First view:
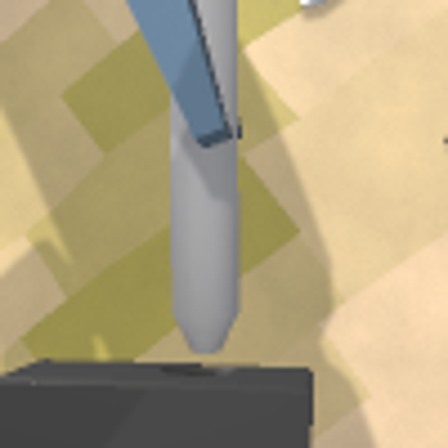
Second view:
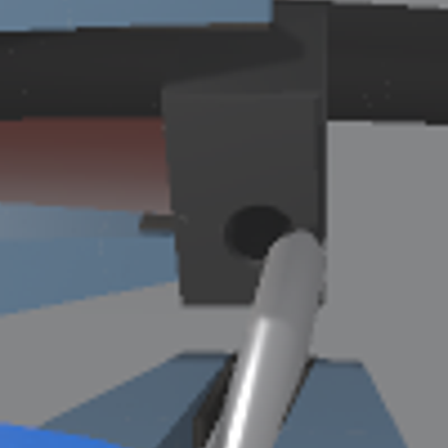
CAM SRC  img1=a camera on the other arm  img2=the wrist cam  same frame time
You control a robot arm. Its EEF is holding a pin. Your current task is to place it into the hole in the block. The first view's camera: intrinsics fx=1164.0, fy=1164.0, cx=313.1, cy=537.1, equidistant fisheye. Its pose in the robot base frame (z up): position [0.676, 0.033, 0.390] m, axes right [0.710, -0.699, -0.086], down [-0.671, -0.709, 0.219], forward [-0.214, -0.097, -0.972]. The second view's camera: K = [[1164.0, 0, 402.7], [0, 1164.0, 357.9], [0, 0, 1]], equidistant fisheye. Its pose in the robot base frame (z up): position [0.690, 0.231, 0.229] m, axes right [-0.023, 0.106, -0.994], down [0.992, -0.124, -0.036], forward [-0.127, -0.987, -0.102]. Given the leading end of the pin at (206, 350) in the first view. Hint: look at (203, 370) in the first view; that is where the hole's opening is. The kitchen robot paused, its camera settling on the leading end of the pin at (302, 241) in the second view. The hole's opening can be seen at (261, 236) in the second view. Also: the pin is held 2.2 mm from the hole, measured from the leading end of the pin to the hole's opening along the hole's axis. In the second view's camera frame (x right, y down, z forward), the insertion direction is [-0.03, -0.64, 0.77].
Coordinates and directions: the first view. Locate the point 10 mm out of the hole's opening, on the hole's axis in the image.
(205, 298)
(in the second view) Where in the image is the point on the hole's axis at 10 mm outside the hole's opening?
(257, 271)
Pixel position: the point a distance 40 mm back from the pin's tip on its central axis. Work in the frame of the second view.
(262, 399)
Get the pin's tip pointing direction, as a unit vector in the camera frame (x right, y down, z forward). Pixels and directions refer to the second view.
[0.06, -0.61, 0.79]
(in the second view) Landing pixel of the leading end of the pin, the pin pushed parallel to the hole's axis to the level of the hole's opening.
(302, 234)
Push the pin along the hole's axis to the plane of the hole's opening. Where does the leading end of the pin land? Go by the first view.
(206, 365)
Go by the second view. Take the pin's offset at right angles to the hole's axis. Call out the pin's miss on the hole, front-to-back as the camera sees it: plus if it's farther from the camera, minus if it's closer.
-1.1 mm
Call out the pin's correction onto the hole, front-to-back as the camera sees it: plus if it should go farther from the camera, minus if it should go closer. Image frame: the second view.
+1.1 mm
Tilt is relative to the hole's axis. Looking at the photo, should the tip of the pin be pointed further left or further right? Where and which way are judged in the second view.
It should be pointed further left.
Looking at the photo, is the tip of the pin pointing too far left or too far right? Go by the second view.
It's pointing too far right.
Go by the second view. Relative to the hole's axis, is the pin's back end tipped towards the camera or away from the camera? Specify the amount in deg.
towards, 1 degree
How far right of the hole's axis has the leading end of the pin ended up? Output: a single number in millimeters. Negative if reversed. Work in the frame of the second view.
6.7
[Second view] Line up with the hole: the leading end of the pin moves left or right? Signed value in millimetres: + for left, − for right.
6.7
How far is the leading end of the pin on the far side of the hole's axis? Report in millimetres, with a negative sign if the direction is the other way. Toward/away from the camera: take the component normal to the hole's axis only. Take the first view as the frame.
6.8
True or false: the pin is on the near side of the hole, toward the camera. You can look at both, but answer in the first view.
False
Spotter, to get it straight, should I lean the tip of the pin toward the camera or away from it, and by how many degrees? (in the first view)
Toward the camera, 5°
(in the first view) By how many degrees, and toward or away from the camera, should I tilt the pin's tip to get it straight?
5 degrees, toward the camera.
